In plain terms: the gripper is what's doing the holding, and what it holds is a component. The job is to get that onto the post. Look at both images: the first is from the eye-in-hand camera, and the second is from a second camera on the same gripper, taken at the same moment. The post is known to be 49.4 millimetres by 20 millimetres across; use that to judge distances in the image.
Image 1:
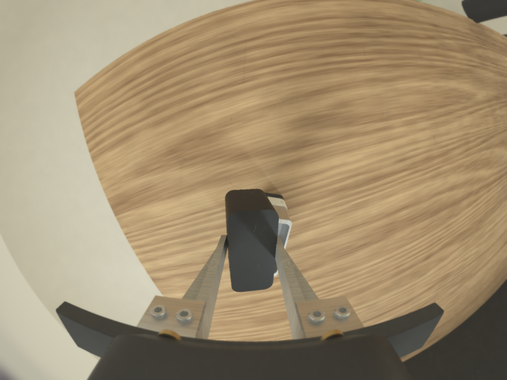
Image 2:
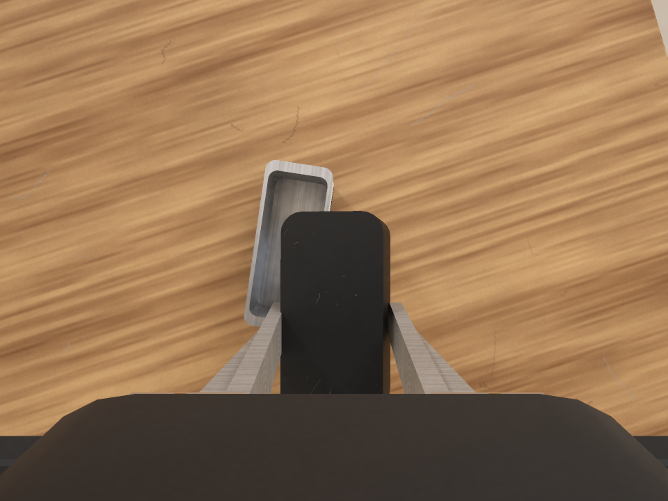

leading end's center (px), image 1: (245, 228)
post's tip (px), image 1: (270, 249)
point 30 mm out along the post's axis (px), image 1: (274, 278)
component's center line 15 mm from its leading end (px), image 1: (248, 241)
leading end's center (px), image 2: (348, 311)
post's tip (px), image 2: (288, 246)
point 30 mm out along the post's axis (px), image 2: (279, 250)
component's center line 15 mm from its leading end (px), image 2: (340, 317)
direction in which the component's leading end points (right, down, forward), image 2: [0.15, 0.00, 0.99]
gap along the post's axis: 3.0 mm
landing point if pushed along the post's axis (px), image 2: (347, 309)
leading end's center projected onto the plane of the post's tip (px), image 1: (245, 226)

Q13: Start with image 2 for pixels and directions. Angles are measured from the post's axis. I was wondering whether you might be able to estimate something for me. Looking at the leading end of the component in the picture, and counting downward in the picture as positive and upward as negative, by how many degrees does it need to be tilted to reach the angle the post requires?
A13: -2°

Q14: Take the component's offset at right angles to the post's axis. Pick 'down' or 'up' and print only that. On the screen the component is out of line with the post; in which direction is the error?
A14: down

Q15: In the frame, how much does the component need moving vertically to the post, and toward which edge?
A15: 18.6 mm, toward the top edge

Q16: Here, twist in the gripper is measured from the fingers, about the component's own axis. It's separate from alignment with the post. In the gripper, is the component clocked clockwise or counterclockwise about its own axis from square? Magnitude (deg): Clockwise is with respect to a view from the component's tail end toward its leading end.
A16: 0 degrees

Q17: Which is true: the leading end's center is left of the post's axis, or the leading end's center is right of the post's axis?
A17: right

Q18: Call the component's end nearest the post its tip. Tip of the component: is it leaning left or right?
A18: Right.

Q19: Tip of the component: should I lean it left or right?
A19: Left.

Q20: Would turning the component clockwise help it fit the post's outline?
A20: Yes.

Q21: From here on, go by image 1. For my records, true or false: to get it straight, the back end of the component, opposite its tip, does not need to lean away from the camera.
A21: True

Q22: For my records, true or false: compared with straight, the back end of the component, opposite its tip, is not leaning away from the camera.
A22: False
